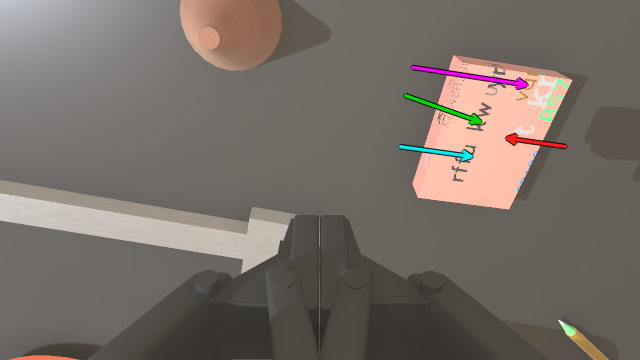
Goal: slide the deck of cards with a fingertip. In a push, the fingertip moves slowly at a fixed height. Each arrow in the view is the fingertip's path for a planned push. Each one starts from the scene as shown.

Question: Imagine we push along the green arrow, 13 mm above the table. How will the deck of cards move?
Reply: It slides, and turns clockwise by about 10° (seen from above).

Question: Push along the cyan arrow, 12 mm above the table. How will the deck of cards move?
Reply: It slides, and turns counterclockwise by about 20° (seen from above).
